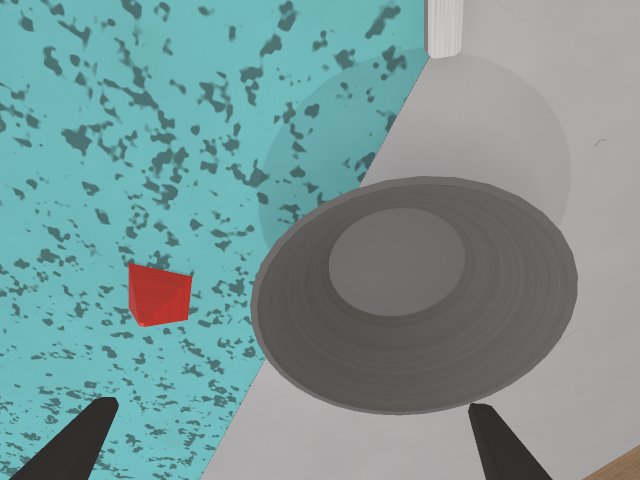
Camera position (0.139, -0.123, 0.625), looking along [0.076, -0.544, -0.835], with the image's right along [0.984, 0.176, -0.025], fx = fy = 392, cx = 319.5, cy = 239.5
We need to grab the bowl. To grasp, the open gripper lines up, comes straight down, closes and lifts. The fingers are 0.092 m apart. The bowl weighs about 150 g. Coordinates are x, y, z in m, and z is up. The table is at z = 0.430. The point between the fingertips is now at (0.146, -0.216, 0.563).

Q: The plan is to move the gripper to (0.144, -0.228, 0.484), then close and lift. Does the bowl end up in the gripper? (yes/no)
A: no
